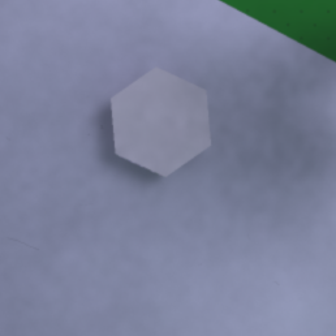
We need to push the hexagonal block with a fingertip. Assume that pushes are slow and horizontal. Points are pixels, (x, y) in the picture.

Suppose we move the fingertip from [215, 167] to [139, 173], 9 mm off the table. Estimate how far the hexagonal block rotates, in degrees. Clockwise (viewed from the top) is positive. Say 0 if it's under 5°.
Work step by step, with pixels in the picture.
In the picture, it goes mostly left.
The center of mass is at [160, 123].
The push's line passes below the center of mass.
Pushing left, below the center of mass, turns it clockwise.
Answer: 23
